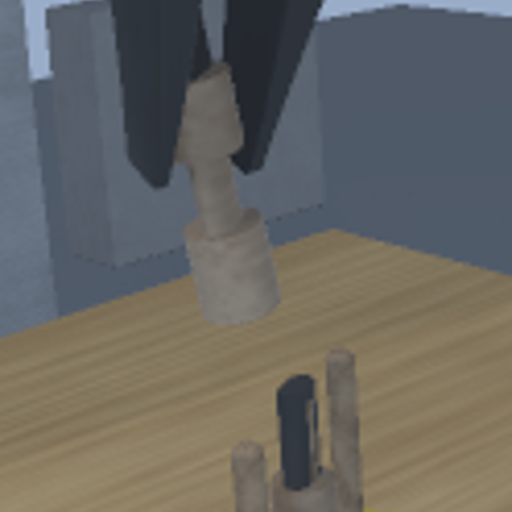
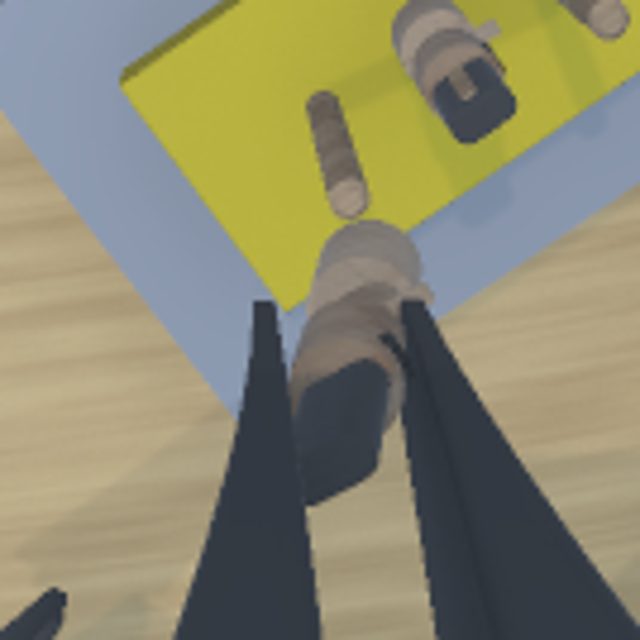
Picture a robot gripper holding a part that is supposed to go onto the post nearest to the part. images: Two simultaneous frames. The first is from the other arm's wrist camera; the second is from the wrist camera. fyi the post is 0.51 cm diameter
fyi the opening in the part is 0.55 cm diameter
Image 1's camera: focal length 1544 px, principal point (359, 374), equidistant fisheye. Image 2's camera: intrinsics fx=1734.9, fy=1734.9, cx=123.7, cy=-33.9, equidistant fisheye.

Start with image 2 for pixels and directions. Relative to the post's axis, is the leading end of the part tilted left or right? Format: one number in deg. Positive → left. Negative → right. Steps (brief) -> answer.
Leading end at (370, 268)
50 mm back along its center line: (329, 465)
If it were straight, that would be at (424, 464)
The difference has a component of 92.1 px left
At about 12.18 px/mm, that's 92.1 / 12.18 = 7.6 mm
Its back end leans asin(7.6 / 50) = 9° that way, so its leading end points right
Answer: -9
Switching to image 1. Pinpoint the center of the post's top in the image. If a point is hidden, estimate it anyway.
(247, 444)
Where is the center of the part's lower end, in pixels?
(242, 308)
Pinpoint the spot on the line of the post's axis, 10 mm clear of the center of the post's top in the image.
(241, 381)
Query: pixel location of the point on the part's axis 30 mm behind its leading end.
(197, 108)
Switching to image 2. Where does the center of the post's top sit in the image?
(350, 202)
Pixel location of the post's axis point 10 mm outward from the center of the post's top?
(357, 227)
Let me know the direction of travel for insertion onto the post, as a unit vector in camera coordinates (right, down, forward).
[0.04, -0.16, 0.99]
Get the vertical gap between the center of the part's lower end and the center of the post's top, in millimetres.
21.4 mm
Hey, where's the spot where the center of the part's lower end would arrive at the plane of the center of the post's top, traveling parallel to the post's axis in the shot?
(353, 210)
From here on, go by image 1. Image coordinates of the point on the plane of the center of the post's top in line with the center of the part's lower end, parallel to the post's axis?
(253, 445)
